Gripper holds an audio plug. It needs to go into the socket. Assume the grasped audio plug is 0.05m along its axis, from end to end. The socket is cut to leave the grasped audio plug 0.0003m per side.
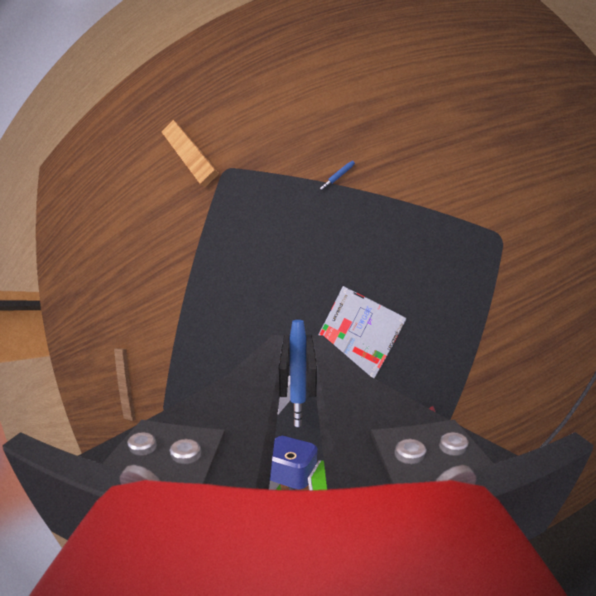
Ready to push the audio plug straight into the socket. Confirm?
Not yet. Move the audio plug 4 mm left and 6 mm away from the camera. Then guide it straight in.
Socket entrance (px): [290, 455]
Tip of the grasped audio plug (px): [298, 425]
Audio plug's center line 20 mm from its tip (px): [298, 387]
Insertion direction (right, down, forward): [0.00, 0.99, 0.16]
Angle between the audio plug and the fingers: 89°
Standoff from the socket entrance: 24 mm
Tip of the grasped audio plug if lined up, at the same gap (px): [290, 419]
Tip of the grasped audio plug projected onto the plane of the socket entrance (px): [298, 462]
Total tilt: 0°
